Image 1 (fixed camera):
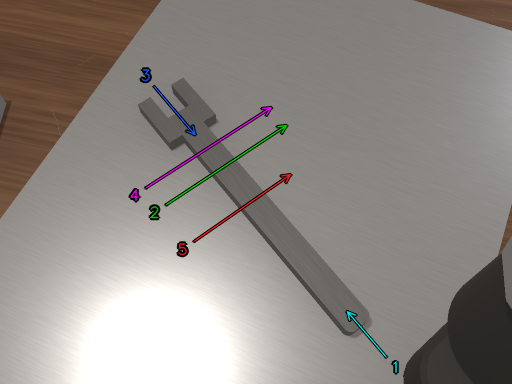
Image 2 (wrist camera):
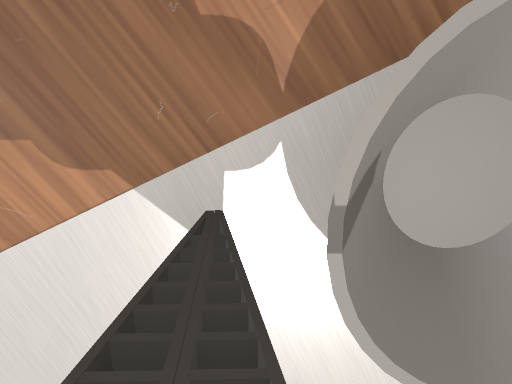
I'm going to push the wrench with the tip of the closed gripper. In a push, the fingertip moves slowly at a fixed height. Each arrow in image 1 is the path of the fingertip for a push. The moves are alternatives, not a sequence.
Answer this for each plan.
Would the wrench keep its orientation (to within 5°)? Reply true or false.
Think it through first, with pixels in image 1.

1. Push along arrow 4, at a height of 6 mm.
Center of mass: (241, 188)
Path: (145, 187) to (270, 107)
Looking along the push, its line passes 39 mm left of the center of mass.
Pushing on the left turns it clockwise.
Answer: false

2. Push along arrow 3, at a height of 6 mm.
Center of mass: (241, 188)
Path: (154, 86) to (194, 134)
The line of the push goes through the center of mass.
That leaves almost no lever to turn it.
Answer: true

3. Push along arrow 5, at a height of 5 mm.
Center of mass: (241, 188)
Path: (194, 241) to (290, 174)
Looking along the push, its line passes 12 mm right of the center of mass.
Pushing on the right turns it counterclockwise.
Answer: false
